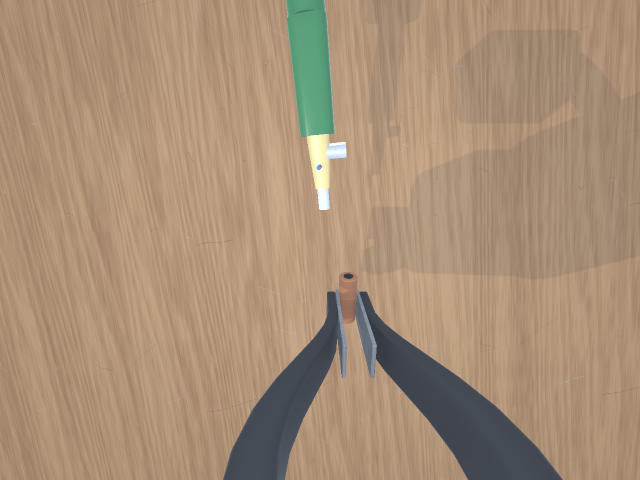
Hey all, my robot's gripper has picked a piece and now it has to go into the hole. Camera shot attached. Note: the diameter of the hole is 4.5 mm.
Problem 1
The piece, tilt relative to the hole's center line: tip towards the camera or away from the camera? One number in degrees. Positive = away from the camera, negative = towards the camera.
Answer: 1
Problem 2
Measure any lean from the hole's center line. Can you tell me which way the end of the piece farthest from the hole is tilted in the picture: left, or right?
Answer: Left
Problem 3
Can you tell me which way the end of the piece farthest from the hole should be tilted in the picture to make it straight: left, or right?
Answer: Right
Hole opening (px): [348, 276]
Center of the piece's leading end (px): [324, 208]
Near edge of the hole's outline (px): [348, 278]
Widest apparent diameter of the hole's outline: 10 px
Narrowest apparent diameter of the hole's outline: 5 px
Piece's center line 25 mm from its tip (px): [318, 141]
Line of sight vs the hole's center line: 59 deg
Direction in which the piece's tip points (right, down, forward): [0.10, 0.92, 0.39]
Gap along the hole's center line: 31 mm
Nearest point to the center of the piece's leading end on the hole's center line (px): [351, 209]
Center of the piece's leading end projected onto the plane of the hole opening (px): [324, 275]
